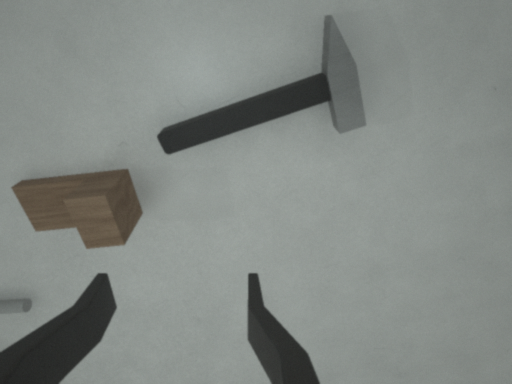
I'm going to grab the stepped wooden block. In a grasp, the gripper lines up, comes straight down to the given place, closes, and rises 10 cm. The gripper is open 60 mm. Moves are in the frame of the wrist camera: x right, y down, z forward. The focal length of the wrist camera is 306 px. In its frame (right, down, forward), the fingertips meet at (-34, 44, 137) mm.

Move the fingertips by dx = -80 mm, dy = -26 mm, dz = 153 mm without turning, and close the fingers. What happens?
A finger hits the stepped wooden block on the way in.

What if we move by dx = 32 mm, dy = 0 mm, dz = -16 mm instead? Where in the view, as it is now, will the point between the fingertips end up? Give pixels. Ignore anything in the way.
(252, 304)

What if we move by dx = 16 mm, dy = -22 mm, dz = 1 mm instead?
(217, 242)

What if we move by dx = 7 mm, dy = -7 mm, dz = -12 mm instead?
(191, 283)

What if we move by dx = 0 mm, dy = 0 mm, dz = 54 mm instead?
(201, 263)
